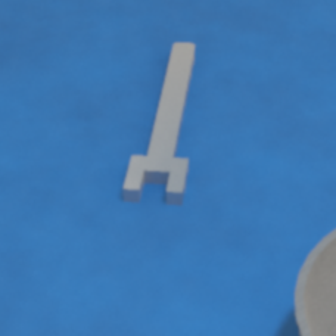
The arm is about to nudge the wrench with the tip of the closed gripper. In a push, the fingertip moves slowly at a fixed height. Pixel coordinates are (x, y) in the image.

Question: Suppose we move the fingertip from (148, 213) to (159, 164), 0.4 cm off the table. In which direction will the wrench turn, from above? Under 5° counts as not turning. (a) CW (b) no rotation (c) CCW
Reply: b
